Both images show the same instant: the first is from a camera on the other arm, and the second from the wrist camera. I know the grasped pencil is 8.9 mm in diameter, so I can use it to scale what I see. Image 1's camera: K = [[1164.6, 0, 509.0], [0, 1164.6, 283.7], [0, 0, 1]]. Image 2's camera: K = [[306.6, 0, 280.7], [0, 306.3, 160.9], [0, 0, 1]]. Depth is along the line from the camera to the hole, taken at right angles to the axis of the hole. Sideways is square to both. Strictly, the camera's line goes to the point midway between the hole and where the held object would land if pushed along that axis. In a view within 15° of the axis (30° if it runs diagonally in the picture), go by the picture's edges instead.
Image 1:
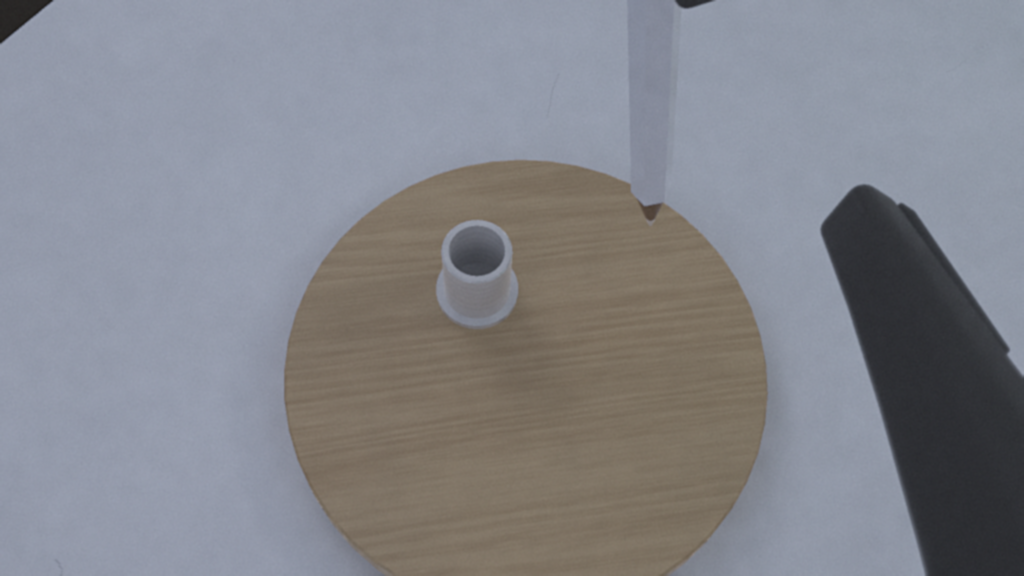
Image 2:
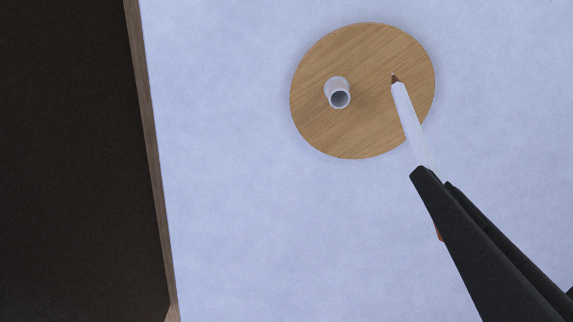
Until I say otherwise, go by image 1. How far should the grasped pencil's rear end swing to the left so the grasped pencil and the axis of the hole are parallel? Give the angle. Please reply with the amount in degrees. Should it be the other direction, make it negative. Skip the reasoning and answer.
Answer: -6.5
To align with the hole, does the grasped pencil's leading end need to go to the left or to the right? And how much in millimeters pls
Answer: left, 39.8 mm
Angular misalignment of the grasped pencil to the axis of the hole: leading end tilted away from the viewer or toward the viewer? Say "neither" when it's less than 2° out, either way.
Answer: away
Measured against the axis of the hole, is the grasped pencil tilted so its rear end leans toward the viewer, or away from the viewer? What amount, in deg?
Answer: toward, 6.3°
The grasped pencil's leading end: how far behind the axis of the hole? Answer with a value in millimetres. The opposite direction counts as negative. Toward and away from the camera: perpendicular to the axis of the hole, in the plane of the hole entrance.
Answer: 8.2
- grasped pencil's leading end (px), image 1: (650, 224)
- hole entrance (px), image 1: (476, 250)
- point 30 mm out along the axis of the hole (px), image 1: (476, 188)
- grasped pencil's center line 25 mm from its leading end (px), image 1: (651, 179)
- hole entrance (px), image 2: (339, 98)
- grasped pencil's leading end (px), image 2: (392, 73)
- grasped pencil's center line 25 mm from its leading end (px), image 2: (398, 90)
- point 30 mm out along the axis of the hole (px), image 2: (344, 115)
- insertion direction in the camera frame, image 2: [0.05, -0.55, 0.83]
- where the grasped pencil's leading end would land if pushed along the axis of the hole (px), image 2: (388, 68)
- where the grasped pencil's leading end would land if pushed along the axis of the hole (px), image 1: (645, 242)
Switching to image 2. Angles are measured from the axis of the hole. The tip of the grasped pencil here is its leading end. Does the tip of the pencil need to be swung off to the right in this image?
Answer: No.
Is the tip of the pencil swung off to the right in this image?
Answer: Yes.
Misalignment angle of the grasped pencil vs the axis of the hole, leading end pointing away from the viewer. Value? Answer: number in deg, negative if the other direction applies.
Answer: -5.3
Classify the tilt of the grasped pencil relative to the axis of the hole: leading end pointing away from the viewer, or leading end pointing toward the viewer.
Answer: toward
